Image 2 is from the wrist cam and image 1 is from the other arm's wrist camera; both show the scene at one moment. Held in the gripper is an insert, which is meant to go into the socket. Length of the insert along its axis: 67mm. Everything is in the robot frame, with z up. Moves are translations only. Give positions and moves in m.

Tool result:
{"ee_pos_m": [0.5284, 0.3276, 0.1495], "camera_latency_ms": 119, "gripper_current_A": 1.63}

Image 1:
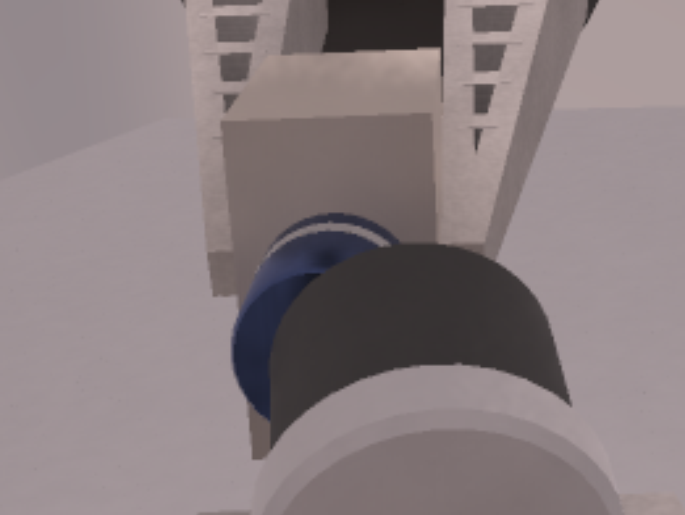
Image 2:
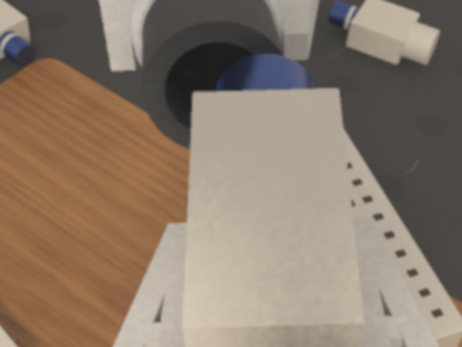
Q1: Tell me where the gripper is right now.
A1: [0.5284, 0.3276, 0.1495]

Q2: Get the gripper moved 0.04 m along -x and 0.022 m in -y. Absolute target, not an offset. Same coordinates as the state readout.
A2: [0.4884, 0.3056, 0.1495]
